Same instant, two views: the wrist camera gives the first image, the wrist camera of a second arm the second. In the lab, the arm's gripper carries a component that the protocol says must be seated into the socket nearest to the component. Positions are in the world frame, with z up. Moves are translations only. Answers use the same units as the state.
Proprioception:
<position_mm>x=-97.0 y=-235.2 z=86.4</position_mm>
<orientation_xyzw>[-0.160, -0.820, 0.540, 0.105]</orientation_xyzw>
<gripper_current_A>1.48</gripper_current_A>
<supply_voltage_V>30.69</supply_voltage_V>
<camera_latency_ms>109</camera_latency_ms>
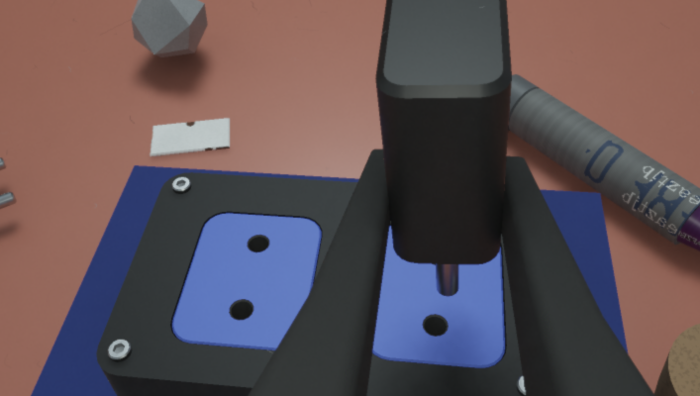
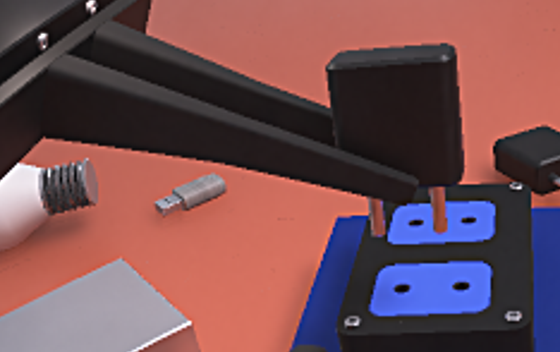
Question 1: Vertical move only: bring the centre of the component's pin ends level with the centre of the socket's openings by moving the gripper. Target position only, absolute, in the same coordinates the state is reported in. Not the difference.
x=-97.0 y=-235.2 z=65.7
